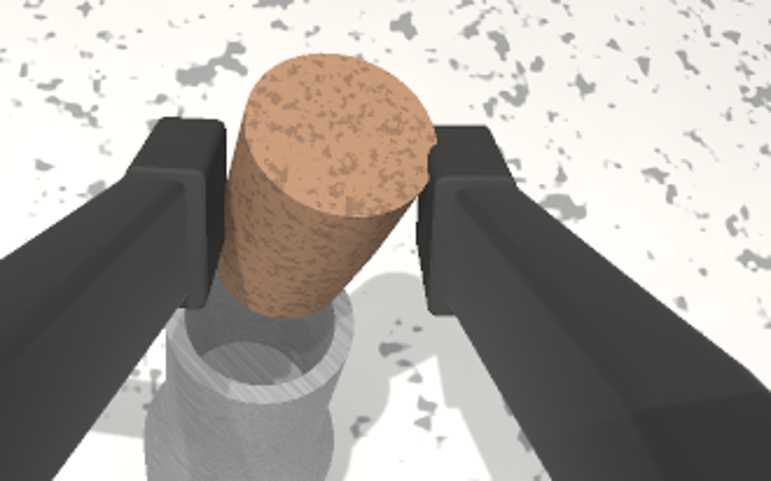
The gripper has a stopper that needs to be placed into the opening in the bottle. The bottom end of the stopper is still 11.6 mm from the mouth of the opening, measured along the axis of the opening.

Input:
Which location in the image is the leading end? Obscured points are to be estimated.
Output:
(281, 258)
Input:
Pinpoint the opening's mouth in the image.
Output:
(260, 318)
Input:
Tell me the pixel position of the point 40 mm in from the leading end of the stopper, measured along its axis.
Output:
(341, 133)
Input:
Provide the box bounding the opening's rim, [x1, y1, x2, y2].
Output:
[184, 254, 334, 385]
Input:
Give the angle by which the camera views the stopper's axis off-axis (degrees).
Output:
29.5°
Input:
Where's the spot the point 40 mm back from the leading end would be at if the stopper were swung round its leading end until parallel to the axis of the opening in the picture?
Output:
(307, 122)
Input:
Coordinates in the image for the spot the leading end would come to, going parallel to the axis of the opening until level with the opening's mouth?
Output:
(275, 288)
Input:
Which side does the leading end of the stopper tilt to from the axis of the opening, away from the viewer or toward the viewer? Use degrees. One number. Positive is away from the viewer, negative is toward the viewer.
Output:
1.0
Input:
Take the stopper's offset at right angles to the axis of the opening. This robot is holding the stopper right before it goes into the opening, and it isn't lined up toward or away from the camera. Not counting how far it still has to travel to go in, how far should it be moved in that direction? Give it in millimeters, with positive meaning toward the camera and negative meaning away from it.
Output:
+6.5 mm
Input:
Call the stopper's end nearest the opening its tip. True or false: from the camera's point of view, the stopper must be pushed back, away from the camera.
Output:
False
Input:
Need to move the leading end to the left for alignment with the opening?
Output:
yes
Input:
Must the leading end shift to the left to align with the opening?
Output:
yes
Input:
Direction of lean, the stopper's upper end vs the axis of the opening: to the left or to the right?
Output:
right
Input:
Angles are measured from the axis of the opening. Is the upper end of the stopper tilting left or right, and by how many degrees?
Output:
Right, 7.1 degrees
